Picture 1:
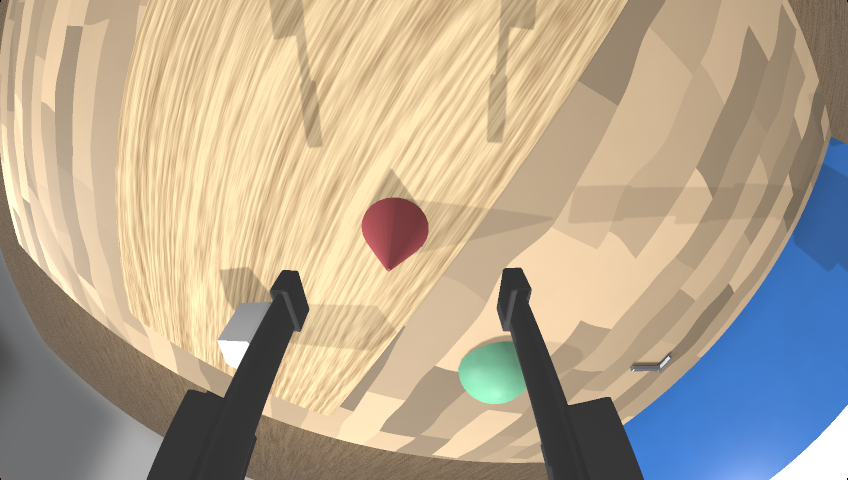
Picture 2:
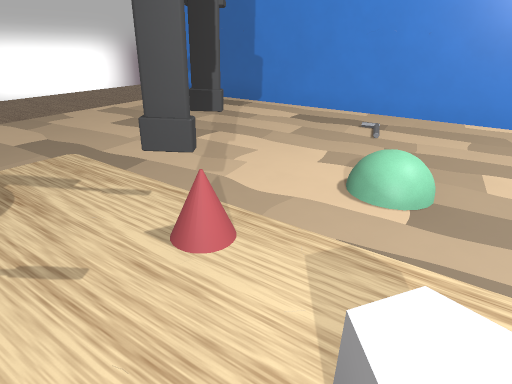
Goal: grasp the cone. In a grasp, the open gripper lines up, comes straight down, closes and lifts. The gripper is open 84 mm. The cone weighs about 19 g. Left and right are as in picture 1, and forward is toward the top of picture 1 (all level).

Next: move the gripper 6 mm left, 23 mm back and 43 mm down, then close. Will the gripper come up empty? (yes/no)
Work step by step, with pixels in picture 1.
Open fingertips: (324, 275) and (467, 274)
Their height above the table: 25 mm
Way in: clear.
The fingers overlap it by 4 mm from their tips.
They only catch its edge, so the first finger pushes it aside.
Answer: yes

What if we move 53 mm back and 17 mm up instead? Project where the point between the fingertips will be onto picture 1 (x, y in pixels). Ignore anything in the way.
(403, 395)

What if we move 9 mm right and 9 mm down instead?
(422, 279)

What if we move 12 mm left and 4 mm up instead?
(369, 297)
